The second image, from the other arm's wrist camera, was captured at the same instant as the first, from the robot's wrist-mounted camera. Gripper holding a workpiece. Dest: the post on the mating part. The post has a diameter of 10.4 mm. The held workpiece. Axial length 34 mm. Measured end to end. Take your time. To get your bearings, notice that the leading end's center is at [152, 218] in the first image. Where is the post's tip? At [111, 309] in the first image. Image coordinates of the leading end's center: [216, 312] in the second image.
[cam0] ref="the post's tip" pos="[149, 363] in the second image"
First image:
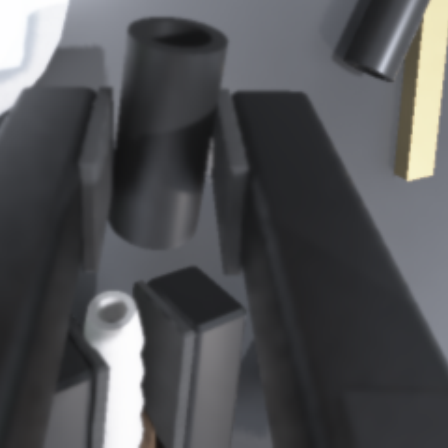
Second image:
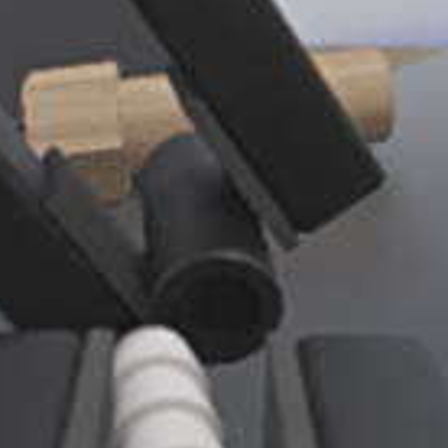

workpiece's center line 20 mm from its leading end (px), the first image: [166, 116]
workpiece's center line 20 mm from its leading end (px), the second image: [202, 228]
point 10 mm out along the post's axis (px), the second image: [138, 313]
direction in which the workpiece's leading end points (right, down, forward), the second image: [0.08, 0.43, -0.90]
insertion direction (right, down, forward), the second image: [0.16, 0.37, -0.92]
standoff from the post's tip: 12.7 mm
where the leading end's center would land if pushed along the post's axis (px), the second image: [239, 374]
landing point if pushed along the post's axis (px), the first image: [151, 278]

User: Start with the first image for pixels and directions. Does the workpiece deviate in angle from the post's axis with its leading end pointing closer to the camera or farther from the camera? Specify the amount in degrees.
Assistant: 1 degree farther

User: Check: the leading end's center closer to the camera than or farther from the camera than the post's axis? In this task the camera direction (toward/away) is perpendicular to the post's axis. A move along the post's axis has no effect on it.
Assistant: farther

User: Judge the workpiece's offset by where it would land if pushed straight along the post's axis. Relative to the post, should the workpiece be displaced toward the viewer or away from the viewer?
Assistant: Toward the viewer

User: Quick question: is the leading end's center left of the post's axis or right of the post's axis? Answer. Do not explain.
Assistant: right

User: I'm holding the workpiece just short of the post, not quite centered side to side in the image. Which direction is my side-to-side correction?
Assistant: Leftward.

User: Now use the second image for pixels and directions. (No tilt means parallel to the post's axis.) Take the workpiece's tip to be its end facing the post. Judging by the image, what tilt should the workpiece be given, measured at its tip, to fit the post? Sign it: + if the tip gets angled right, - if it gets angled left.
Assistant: 6°
